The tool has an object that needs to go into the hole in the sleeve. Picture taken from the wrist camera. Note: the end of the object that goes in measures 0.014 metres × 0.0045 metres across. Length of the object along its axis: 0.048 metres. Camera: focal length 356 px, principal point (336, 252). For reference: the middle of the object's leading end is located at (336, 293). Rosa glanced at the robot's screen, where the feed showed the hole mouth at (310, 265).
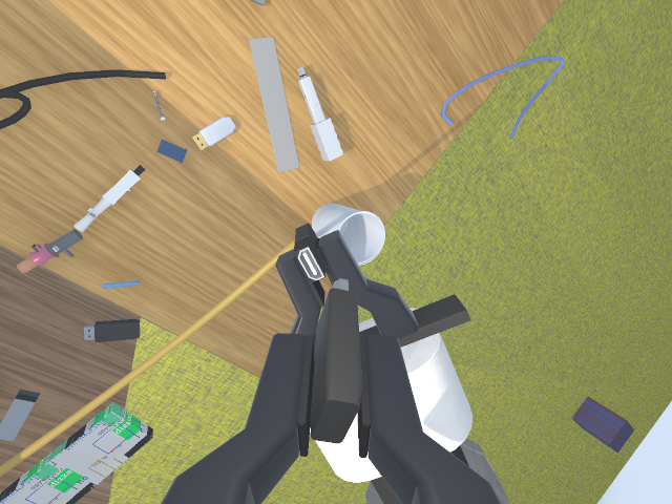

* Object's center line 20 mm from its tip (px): (335, 336)
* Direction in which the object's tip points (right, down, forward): [0.01, -0.55, 0.83]
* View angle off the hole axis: 28°
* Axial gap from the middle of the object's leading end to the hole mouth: 25.9 mm
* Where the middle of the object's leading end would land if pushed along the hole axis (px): (332, 259)
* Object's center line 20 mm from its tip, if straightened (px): (341, 329)
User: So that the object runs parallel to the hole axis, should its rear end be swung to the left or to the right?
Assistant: Right
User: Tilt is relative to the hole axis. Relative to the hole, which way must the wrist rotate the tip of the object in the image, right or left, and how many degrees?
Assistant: Left, 5 degrees
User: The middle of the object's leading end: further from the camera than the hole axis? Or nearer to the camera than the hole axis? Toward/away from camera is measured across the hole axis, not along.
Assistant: Nearer
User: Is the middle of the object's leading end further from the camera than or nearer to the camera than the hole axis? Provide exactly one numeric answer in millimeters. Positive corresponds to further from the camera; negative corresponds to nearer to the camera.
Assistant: -1.9
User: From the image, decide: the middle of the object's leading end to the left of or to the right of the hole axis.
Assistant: Right
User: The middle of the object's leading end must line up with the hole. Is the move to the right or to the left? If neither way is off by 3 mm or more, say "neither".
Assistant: Left
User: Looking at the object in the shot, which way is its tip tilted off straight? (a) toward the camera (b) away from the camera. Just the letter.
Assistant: a
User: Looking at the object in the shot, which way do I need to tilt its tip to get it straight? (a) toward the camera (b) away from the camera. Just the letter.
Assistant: b
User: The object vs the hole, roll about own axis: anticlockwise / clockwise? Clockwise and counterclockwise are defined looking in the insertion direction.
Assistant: Clockwise
